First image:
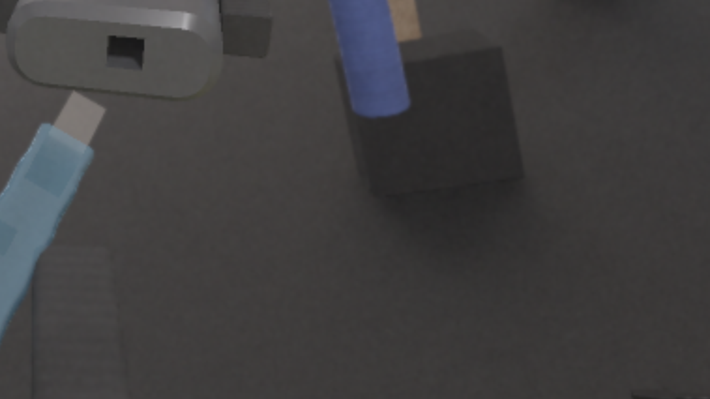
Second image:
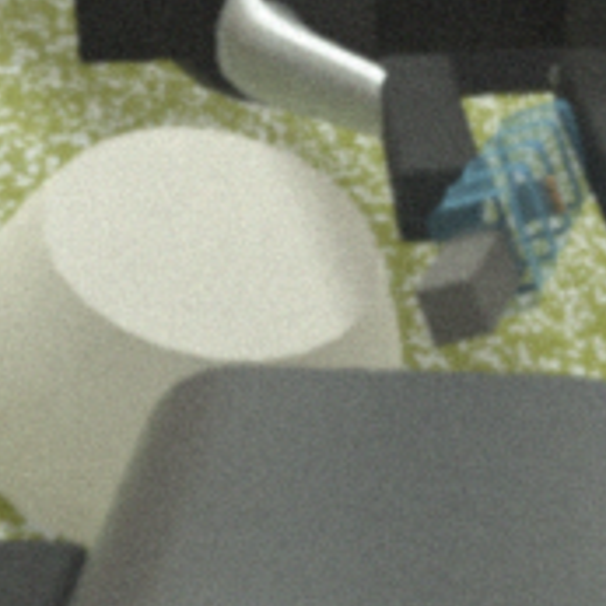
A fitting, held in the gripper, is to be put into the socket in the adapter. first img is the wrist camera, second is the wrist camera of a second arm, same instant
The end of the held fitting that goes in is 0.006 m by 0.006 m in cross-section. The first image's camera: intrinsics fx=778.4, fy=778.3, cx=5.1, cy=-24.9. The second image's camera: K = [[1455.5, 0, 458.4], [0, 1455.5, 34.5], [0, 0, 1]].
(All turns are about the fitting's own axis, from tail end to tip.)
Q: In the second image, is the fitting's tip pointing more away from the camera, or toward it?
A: Toward

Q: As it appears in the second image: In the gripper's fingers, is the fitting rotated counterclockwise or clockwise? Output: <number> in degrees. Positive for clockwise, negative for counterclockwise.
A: -19.5

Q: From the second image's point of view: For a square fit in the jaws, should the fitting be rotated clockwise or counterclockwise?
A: Clockwise
